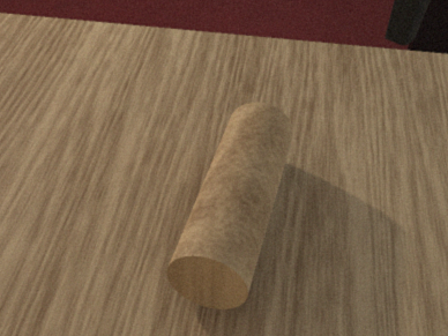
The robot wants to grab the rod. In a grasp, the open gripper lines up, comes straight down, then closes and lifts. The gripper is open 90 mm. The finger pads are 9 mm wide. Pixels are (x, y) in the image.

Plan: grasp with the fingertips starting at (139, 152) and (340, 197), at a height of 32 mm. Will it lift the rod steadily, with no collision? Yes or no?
No
